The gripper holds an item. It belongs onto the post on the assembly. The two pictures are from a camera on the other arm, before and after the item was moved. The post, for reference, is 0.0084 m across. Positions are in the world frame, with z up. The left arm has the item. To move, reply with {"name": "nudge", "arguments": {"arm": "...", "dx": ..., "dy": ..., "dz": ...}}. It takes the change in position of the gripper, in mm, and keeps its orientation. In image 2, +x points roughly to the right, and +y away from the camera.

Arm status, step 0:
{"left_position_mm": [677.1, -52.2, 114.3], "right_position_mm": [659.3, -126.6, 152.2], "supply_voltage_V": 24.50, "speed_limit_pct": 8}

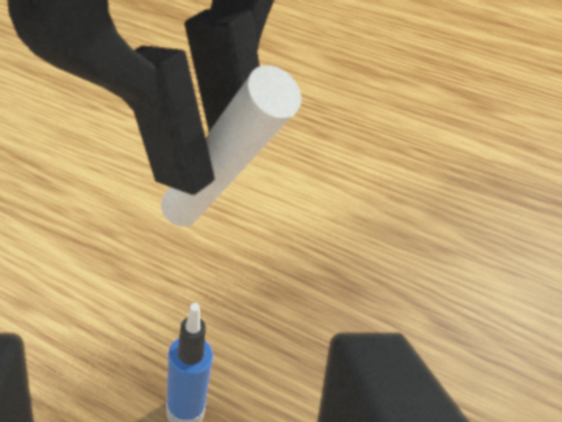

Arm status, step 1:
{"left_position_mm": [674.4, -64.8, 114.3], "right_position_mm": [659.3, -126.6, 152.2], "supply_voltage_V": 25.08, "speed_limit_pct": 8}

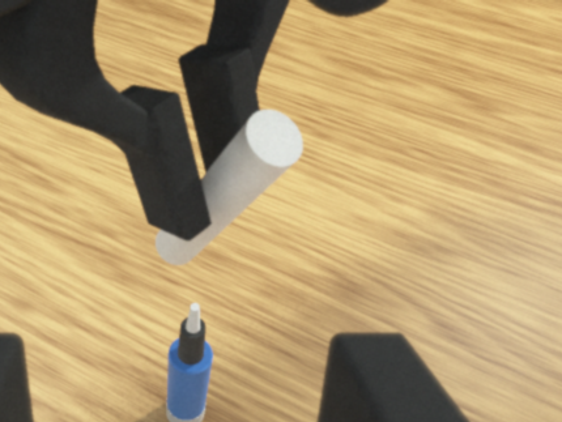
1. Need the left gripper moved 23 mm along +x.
{"name": "nudge", "arguments": {"arm": "left", "dx": 23.0, "dy": 0.0, "dz": 0.0}}
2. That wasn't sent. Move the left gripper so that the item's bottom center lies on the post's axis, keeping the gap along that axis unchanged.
{"name": "nudge", "arguments": {"arm": "left", "dx": 5.2, "dy": -6.4, "dz": 0.0}}
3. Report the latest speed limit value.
8%
